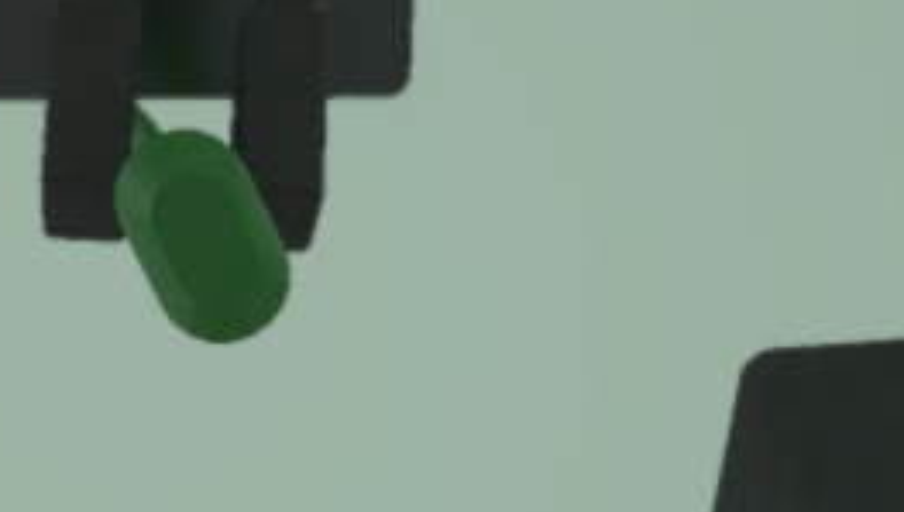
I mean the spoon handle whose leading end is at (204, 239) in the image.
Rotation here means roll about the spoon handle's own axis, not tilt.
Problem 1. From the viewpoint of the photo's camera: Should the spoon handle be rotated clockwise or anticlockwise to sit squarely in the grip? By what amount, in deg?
30° clockwise
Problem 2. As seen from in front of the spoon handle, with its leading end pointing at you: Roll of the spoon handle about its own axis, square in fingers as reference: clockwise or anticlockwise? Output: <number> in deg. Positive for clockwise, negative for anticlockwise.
-30
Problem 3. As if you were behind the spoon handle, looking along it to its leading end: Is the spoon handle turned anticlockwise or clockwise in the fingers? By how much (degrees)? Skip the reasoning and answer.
30° clockwise
